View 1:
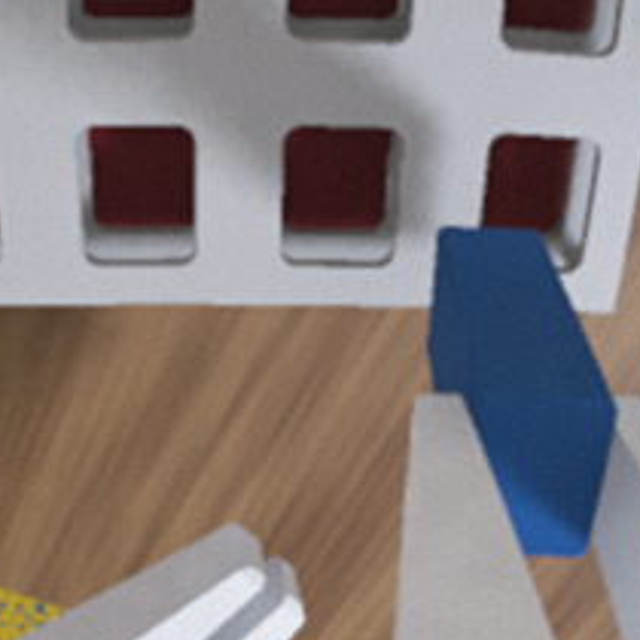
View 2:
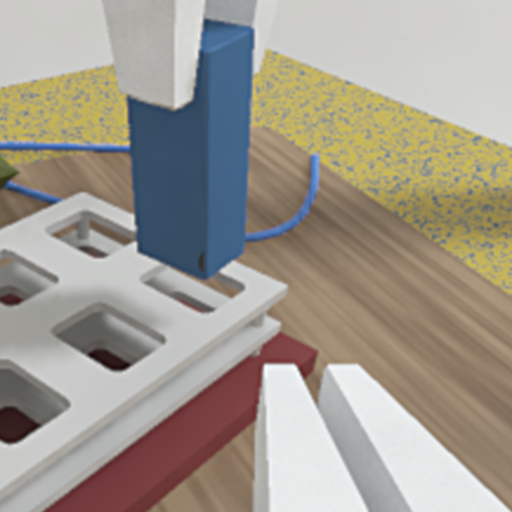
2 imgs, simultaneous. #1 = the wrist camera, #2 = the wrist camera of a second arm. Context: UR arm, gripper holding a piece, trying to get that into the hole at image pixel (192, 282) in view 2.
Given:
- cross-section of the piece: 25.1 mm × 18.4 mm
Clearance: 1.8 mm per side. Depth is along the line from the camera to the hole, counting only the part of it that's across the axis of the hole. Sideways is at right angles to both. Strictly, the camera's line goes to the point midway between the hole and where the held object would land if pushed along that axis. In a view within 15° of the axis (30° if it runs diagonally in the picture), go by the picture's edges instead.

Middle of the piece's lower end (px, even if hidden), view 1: [483, 293]
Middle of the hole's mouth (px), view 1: [537, 205]
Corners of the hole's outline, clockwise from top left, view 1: [489, 131], [603, 139], [580, 274], [473, 270]
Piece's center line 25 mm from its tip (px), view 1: [503, 362]
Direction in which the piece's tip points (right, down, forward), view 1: [0.07, -0.56, 0.83]
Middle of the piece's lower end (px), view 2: [190, 252]
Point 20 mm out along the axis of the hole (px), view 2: [197, 225]
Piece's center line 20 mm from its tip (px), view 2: [189, 185]
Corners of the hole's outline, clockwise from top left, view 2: [134, 279], [179, 252], [250, 286], [206, 316]
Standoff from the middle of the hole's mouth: 20 mm
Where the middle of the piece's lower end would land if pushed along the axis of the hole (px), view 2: [185, 312]
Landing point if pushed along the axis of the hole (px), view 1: [463, 243]
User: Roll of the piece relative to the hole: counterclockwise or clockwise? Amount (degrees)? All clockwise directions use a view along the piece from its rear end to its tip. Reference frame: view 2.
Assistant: 0°
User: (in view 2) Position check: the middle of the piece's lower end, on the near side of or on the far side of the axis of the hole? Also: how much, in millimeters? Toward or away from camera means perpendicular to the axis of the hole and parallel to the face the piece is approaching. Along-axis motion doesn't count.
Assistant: 16 mm to the near side
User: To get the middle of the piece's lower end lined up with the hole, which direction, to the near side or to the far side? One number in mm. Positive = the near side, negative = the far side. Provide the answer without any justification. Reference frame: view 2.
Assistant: -16
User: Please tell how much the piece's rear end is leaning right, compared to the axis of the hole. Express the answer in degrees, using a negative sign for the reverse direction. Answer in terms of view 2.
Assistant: -5
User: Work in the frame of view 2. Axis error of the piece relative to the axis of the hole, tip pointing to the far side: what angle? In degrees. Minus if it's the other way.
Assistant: 1
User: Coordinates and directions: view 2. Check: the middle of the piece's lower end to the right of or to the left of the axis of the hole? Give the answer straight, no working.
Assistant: Left
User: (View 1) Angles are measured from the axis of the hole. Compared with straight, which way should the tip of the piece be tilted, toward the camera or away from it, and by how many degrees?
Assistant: Toward the camera, 4°
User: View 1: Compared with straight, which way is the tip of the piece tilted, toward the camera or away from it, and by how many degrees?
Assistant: Away from the camera, 4°
